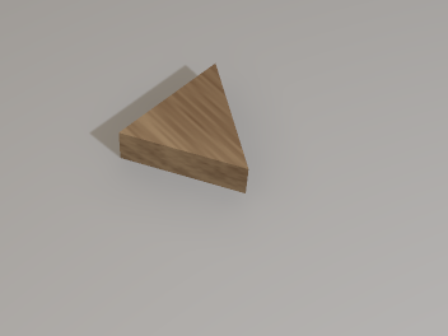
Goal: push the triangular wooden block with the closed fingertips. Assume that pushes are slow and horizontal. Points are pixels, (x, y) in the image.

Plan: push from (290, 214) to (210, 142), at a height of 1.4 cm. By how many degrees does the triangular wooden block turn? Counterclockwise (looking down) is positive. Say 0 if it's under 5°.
0
